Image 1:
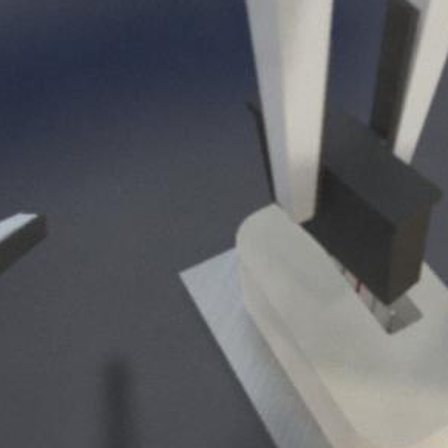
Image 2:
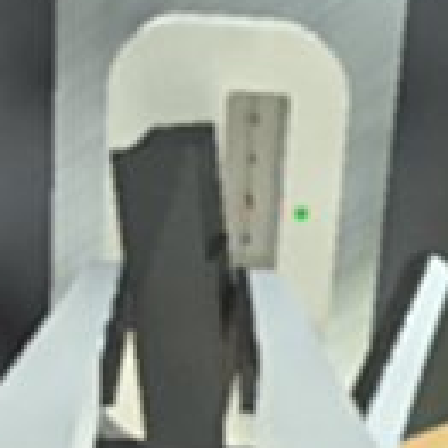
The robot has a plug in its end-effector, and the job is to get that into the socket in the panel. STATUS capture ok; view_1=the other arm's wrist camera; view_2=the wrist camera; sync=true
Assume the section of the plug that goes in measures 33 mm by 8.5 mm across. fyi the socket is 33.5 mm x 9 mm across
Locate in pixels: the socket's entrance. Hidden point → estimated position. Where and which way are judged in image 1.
(361, 267)
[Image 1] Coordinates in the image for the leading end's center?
(341, 236)
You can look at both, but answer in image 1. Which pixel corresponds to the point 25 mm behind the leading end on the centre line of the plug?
(337, 144)
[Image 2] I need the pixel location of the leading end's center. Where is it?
(195, 251)
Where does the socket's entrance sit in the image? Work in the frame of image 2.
(250, 209)
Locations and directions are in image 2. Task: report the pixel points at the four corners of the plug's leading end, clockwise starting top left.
(148, 125), (216, 120), (239, 369), (176, 373)
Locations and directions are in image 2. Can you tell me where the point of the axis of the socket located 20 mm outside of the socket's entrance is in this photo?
(254, 243)
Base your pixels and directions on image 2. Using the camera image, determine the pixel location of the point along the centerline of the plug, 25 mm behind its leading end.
(169, 306)
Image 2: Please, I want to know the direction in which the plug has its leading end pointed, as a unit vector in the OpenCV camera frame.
[0.07, -0.31, 0.95]
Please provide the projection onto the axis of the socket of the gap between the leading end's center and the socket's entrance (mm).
18.4 mm
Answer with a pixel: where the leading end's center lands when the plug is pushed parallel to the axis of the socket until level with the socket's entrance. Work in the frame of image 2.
(198, 219)
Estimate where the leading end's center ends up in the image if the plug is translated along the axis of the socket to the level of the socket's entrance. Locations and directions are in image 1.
(336, 289)
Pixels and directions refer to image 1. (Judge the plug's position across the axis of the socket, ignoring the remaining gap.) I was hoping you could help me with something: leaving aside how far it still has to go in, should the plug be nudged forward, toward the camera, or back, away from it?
back
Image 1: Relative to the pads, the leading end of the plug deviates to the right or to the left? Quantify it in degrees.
Right, 6 degrees
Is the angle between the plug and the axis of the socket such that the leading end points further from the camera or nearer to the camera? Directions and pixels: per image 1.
Further
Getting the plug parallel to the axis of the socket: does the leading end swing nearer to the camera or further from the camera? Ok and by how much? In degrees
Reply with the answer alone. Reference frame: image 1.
Nearer, 3 degrees
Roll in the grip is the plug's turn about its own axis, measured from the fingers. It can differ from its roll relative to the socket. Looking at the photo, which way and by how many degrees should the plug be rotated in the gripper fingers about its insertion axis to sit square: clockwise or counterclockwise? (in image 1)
clockwise, 9°
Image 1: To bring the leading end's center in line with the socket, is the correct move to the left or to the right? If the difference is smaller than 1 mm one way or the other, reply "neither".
Right
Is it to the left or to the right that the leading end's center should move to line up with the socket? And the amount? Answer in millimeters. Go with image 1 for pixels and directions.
Right, 4.6 mm
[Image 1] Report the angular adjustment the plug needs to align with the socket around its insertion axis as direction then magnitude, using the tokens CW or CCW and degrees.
CW 9
